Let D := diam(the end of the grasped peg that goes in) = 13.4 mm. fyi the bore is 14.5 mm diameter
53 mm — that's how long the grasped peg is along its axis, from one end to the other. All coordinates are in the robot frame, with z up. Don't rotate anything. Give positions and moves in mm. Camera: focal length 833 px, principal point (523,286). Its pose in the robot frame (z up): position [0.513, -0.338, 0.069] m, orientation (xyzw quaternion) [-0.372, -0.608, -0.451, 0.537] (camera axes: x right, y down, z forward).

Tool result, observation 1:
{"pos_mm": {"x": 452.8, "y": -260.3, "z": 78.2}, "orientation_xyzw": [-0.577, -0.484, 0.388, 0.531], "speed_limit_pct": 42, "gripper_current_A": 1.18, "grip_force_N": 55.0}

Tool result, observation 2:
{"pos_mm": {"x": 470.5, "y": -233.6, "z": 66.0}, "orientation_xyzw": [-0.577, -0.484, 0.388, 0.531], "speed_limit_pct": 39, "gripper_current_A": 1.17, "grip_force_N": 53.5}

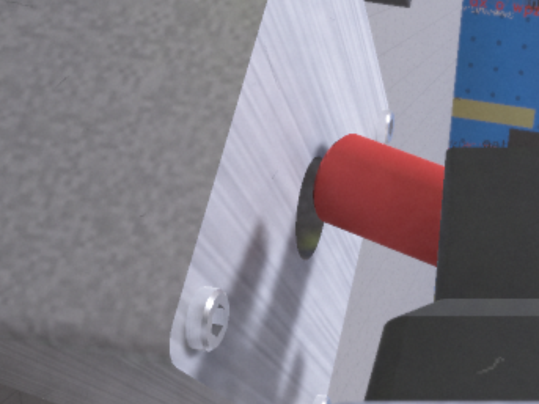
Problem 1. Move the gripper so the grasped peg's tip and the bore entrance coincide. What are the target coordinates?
{"x": 476.4, "y": -234.9, "z": 64.0}

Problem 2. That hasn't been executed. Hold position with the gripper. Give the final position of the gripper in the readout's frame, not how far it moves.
{"x": 470.5, "y": -233.6, "z": 66.0}

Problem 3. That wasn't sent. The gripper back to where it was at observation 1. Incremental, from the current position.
{"x": -17.7, "y": -26.7, "z": 12.2}
